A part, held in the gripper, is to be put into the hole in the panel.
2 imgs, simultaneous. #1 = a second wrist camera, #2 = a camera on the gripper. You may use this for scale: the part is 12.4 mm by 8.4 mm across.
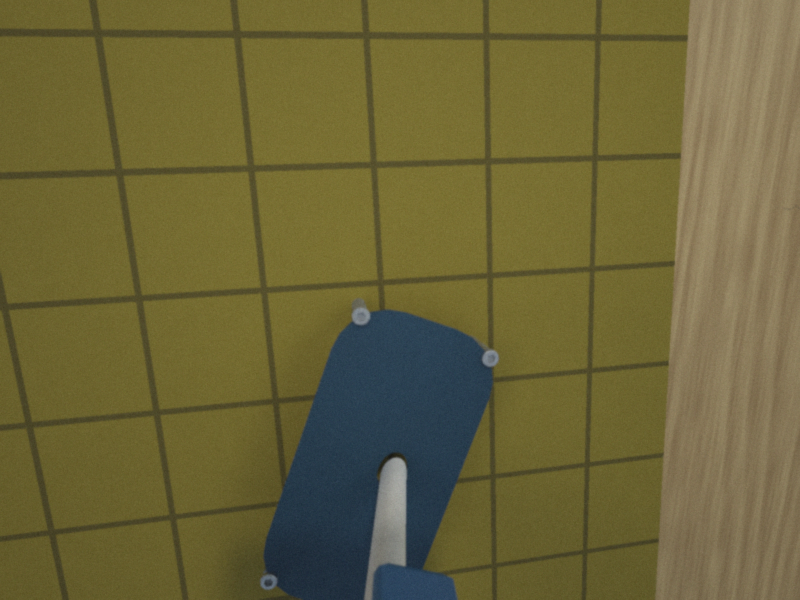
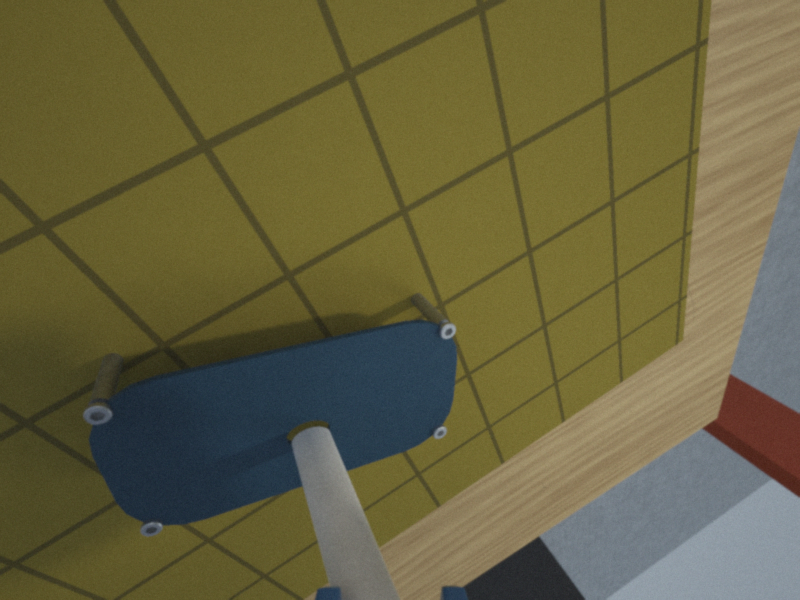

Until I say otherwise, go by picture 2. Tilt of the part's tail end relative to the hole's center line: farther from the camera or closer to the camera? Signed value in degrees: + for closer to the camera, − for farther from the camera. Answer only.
+9
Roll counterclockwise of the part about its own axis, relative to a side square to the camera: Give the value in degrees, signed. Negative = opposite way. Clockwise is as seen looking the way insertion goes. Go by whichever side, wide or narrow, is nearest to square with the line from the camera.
-8
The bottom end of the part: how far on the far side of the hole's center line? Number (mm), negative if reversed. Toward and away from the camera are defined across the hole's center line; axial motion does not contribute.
0
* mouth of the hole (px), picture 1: (392, 470)
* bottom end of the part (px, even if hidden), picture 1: (393, 473)
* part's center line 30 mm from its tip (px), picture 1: (389, 530)
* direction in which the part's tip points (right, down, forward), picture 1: [0.02, -0.10, 0.99]
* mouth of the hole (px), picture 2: (308, 433)
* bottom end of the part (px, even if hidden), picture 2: (310, 437)
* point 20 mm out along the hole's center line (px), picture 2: (324, 482)
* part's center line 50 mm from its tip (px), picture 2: (358, 574)
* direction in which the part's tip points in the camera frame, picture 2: [-0.39, -0.31, 0.87]
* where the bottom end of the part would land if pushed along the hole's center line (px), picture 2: (309, 433)
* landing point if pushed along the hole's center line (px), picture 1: (392, 470)
